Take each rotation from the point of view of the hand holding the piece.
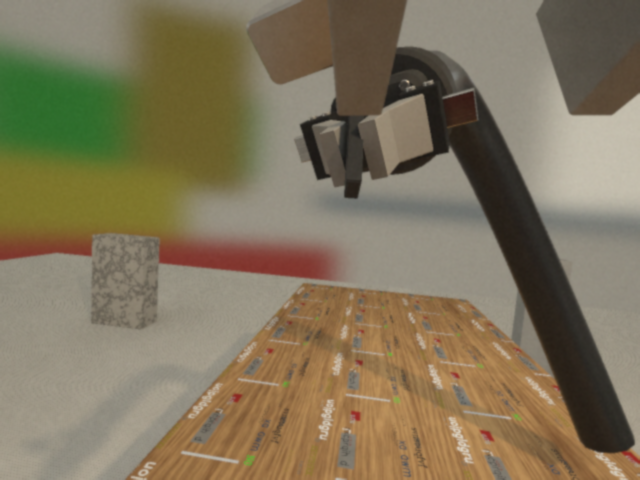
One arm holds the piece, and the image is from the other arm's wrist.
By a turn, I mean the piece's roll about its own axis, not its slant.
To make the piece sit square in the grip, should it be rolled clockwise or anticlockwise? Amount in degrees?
27° clockwise

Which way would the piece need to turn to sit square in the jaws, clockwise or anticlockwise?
Clockwise
